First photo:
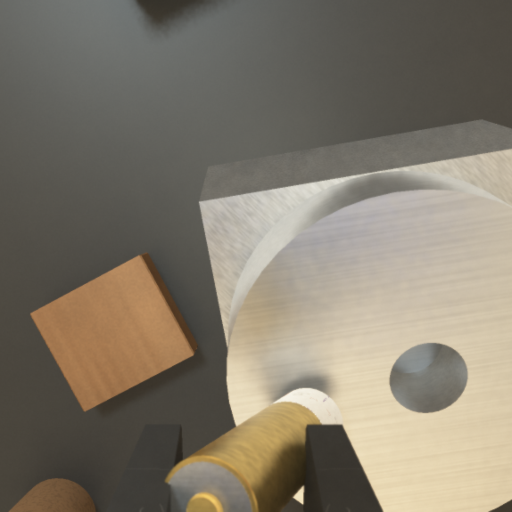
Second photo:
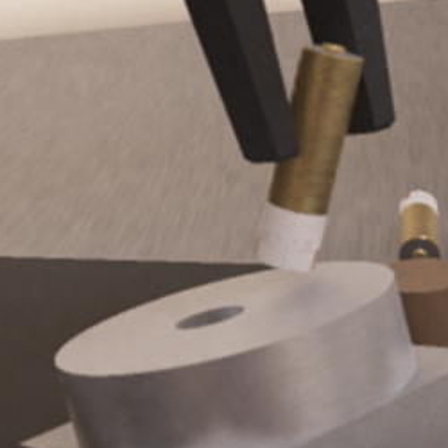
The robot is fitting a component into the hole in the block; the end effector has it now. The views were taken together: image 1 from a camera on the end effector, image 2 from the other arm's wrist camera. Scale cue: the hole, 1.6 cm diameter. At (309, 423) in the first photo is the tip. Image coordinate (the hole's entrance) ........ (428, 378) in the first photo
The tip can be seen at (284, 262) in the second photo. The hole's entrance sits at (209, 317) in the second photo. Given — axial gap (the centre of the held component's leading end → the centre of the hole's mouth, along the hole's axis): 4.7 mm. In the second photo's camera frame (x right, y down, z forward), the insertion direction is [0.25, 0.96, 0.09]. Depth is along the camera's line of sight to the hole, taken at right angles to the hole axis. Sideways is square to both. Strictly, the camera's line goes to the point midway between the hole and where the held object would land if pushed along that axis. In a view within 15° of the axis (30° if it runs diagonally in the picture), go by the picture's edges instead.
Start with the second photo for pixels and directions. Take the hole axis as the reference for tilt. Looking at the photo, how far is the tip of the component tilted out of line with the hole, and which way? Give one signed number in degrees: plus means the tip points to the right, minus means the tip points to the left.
-26°

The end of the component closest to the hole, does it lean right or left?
It leans left.

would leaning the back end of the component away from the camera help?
yes

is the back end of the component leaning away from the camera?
no

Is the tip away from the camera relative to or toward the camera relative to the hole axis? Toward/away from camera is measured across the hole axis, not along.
Away

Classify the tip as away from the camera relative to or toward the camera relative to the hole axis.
Away
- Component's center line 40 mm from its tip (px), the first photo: (234, 486)
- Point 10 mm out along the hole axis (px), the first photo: (442, 403)
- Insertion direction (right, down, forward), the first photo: [0.00, -0.30, 0.96]
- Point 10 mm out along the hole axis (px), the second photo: (197, 274)
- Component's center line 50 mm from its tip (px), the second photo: (333, 51)
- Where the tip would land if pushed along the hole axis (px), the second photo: (288, 281)
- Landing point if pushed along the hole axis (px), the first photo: (306, 411)
